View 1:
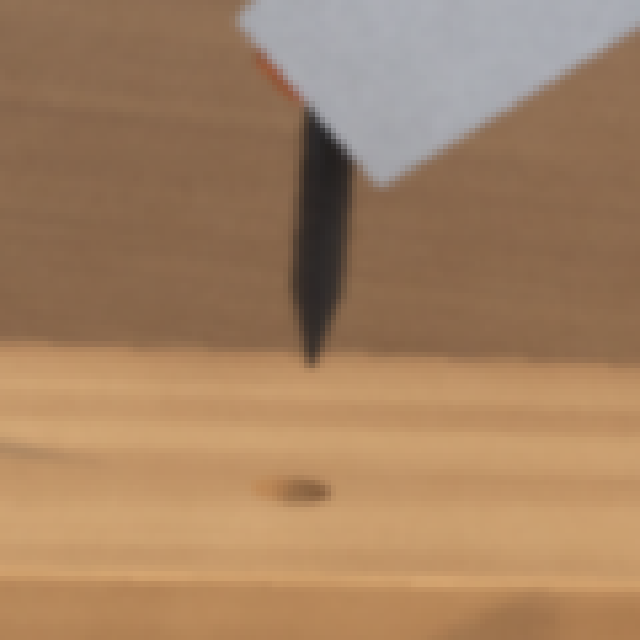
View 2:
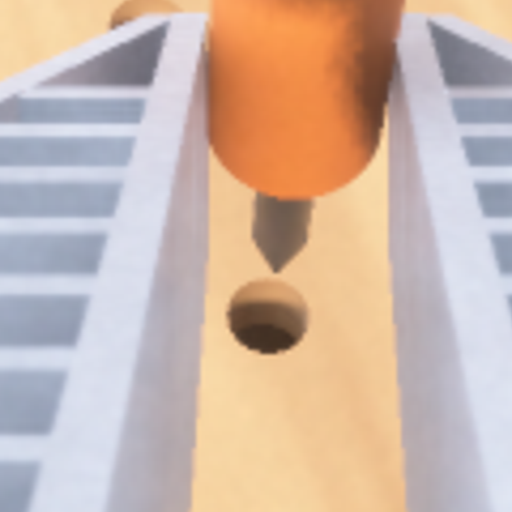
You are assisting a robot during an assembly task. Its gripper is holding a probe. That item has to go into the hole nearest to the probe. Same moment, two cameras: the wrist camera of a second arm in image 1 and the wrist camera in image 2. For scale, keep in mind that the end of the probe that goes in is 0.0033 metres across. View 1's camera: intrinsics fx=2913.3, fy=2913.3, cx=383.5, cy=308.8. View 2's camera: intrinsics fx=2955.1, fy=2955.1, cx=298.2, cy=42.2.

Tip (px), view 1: (311, 366)
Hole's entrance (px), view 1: (290, 490)
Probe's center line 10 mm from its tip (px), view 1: (323, 208)
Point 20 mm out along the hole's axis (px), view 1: (315, 176)
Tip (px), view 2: (275, 269)
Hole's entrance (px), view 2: (268, 315)
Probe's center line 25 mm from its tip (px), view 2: (300, 62)
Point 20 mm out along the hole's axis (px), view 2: (286, 167)
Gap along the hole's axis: 8 mm
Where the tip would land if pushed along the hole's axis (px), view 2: (268, 325)
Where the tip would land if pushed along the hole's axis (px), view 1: (301, 491)
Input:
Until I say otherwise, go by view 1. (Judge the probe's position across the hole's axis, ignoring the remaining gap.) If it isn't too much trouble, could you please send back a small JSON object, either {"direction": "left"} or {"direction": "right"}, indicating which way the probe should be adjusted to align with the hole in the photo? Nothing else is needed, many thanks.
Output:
{"direction": "left"}
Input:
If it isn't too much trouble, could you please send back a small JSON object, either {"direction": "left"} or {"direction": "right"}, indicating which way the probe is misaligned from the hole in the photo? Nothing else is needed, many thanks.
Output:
{"direction": "right"}
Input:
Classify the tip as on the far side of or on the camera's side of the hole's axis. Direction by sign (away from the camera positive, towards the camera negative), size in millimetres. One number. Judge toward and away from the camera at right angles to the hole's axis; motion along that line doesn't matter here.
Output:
0
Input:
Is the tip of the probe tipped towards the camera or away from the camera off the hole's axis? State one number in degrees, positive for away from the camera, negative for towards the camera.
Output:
0
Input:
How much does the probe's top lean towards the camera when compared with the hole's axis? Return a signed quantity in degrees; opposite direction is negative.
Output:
0
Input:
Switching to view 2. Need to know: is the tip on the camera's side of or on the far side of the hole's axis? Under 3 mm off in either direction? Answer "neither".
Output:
neither
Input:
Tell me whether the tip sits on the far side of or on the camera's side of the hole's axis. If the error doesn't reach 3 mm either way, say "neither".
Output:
neither
